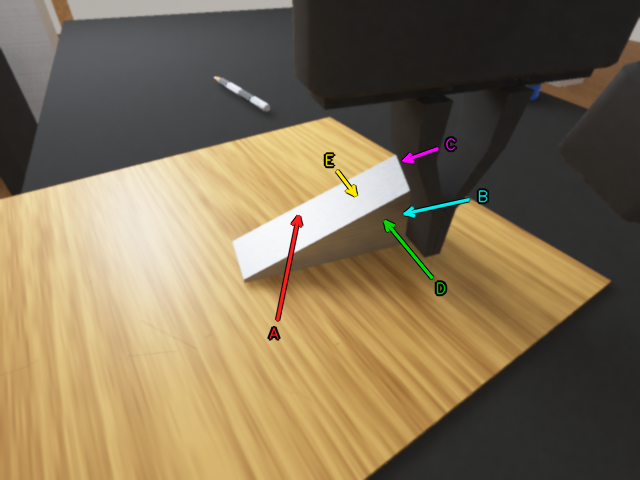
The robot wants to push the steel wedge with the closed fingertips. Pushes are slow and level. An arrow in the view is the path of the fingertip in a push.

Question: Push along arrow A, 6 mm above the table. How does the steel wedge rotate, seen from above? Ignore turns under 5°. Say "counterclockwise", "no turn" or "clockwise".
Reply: clockwise
